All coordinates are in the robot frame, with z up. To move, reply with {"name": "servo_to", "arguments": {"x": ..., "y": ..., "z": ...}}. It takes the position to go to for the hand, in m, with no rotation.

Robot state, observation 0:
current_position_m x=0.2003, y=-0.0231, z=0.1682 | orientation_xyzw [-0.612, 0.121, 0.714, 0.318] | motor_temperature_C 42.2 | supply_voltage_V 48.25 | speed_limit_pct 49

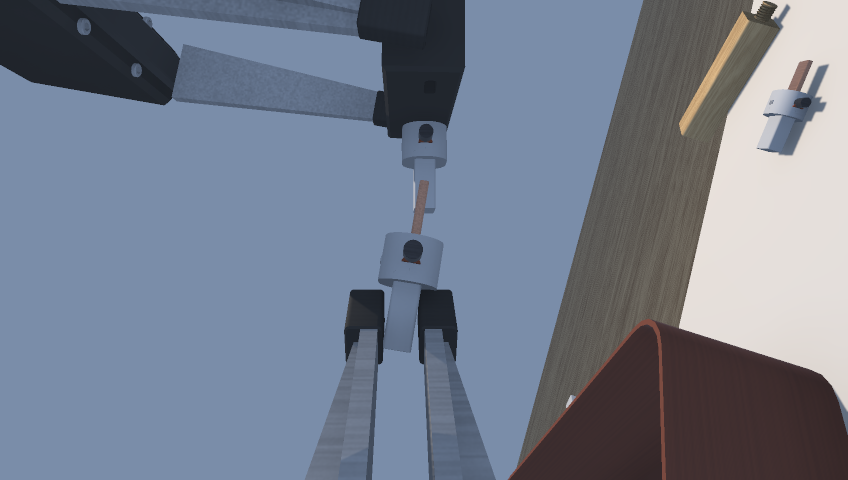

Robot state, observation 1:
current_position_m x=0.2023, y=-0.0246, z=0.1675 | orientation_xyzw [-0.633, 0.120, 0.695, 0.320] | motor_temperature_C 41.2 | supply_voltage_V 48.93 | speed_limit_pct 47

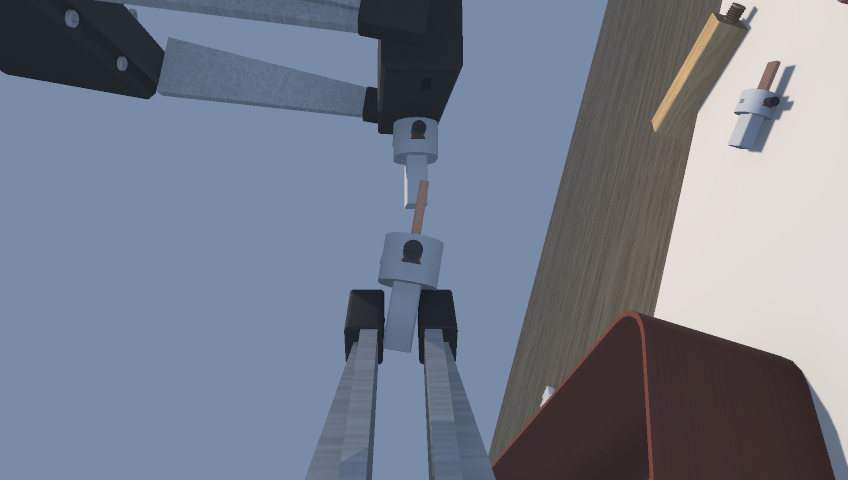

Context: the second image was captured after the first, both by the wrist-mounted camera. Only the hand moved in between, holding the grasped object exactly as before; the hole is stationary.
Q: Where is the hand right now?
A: x=0.2023, y=-0.0246, z=0.1675
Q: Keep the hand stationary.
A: {"name": "servo_to", "arguments": {"x": 0.2023, "y": -0.0246, "z": 0.1675}}
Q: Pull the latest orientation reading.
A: [-0.633, 0.120, 0.695, 0.320]
